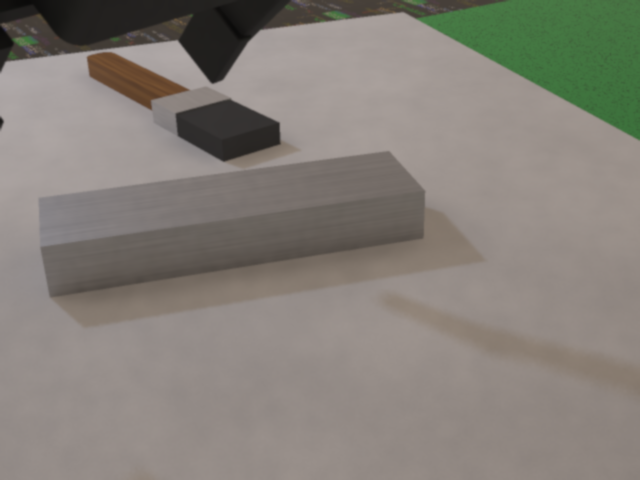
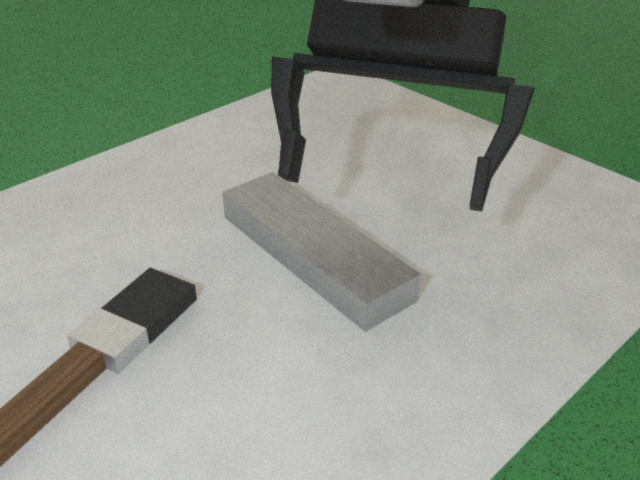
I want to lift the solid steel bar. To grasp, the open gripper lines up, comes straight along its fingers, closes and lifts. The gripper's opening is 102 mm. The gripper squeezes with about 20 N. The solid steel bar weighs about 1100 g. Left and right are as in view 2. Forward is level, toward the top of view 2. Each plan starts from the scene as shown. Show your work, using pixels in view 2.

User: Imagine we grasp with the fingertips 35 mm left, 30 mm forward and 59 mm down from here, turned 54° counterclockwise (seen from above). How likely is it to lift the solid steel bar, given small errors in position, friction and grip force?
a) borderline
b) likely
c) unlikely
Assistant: Open fingertips: (252, 273) and (376, 217)
Their height above the table: 13 mm
Way in: clear.
The fingers overlap it by 21 mm from their tips.
Width at the pads: 43 mm
Once gripped, the pads press on it head-on.
Weight: about 1100 g
Center of mass: (313, 243)
The pads can hold that.
Answer: b

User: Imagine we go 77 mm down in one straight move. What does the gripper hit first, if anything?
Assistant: Path of the gripper's tip: (379, 193) to (372, 295)
Height above the table: 71 mm to -5 mm
After 43 mm, a finger hits the solid steel bar at (297, 239).
Answer: The solid steel bar

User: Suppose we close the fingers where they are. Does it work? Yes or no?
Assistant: Open fingertips: (294, 180) and (469, 207)
Their height above the table: 71 mm
Way in: clear.
Between the pads: nothing. They close 56 mm short of it.
Answer: No

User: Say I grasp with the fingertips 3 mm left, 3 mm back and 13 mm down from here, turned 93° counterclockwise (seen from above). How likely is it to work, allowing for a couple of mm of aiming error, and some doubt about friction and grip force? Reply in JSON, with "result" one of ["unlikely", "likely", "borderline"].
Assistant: Open fingertips: (357, 269) and (385, 171)
Their height above the table: 58 mm
Way in: clear.
Between the pads: nothing. They close 39 mm short of it.
Answer: {"result": "unlikely"}

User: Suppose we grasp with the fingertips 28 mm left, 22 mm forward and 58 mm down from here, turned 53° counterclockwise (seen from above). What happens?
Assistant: Open fingertips: (261, 280) and (388, 223)
Their height above the table: 14 mm
Way in: clear.
The fingers overlap it by 19 mm from their tips.
Width at the pads: 44 mm
Once gripped, the pads press on it head-on.
Weight: about 1100 g
Center of mass: (313, 243)
The pads can hold that.
Answer: It's held firmly, and lifts cleanly.

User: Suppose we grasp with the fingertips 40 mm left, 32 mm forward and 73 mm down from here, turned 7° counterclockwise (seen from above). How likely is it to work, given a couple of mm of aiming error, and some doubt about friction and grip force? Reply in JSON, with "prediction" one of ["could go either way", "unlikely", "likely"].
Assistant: Open fingertips: (235, 251) and (386, 266)
Their height above the table: -1 mm
Way in: a finger hits the solid steel bar at (243, 196).
Answer: {"prediction": "unlikely"}
